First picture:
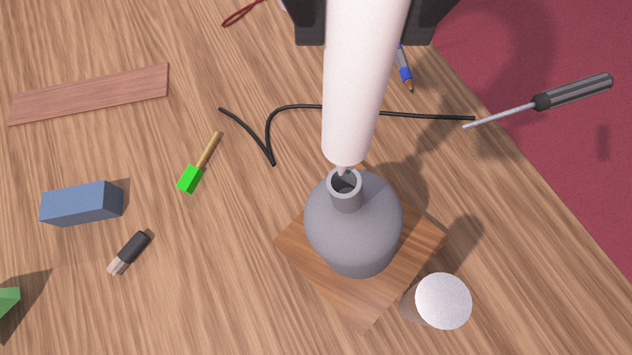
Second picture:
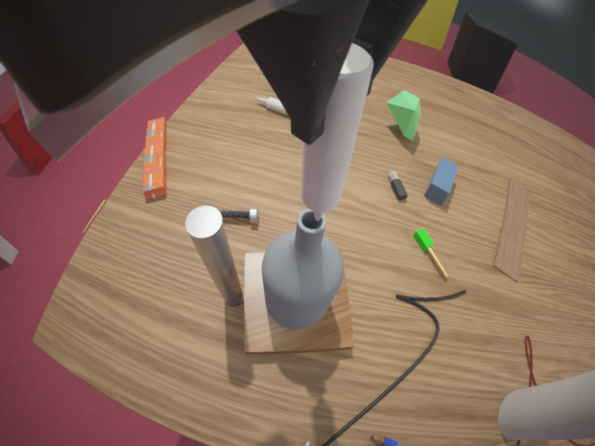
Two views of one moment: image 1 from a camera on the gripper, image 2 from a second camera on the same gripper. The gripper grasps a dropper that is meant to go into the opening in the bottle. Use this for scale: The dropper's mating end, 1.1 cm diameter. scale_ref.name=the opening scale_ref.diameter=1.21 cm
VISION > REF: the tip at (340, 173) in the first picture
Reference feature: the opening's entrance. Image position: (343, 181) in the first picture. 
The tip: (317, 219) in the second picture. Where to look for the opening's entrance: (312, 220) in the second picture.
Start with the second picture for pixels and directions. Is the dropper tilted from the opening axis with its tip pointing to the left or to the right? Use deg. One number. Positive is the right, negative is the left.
1.7

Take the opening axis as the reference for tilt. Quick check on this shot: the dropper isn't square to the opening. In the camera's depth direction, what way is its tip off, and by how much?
Away from the camera, 9.1°

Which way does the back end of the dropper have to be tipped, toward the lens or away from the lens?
Away from the lens
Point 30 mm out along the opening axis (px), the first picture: (337, 154)
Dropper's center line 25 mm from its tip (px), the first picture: (344, 147)
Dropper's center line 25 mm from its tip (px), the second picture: (320, 197)
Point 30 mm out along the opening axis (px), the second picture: (318, 185)
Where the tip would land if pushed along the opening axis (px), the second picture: (316, 221)
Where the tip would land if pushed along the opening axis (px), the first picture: (341, 175)
